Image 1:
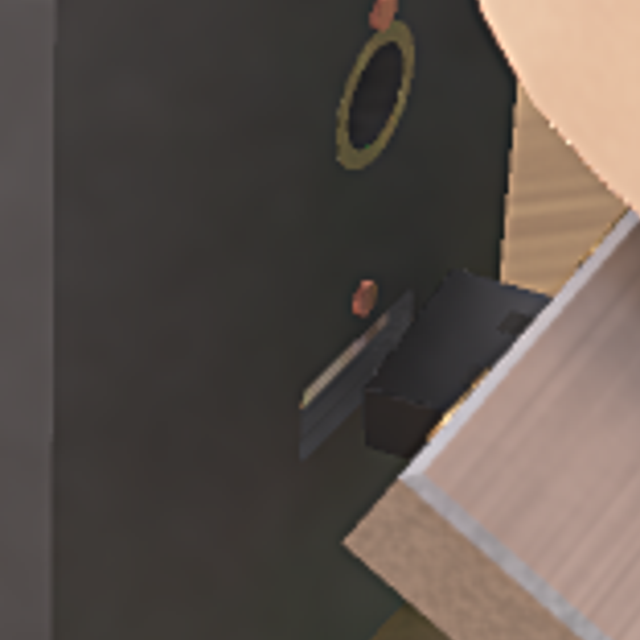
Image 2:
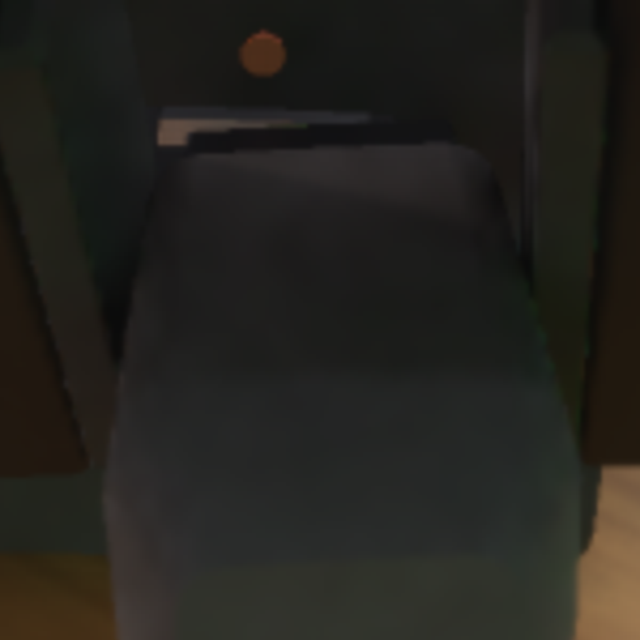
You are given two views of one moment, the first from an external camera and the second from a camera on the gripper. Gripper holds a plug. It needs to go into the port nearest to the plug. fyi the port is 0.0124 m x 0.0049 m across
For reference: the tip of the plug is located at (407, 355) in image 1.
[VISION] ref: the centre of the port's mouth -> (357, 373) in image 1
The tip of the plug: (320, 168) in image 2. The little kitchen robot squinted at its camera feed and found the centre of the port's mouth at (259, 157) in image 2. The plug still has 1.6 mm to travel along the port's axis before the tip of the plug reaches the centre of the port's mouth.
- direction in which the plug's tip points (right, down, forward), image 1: [-0.91, -0.29, 0.31]
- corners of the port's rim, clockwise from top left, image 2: (126, 105), (397, 115), (390, 211), (126, 201)
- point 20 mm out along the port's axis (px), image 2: (217, 325)
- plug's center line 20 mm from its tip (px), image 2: (329, 323)
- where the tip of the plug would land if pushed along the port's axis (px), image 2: (322, 156)
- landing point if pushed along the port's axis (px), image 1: (382, 346)
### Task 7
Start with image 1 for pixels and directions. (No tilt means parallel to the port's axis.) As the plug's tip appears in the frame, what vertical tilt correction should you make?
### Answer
Tip tilted up
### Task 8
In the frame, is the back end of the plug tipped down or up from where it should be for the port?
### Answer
up
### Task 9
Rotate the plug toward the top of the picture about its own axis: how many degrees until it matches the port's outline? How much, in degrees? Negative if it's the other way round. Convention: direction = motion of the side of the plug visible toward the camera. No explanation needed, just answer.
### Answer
4
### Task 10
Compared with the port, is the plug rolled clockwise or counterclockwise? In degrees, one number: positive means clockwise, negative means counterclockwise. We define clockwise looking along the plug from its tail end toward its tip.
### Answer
-4
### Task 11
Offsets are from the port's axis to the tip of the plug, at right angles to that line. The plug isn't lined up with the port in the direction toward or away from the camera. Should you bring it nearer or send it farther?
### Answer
Nearer
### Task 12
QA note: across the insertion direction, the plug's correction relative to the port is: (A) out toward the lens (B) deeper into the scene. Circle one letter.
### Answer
A
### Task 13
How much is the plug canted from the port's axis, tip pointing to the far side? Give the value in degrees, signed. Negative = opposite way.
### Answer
-2
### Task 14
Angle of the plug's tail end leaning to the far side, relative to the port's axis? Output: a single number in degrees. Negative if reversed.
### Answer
2
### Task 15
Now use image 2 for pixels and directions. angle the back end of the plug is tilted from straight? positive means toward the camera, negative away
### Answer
+3°
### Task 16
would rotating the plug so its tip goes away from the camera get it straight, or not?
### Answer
no
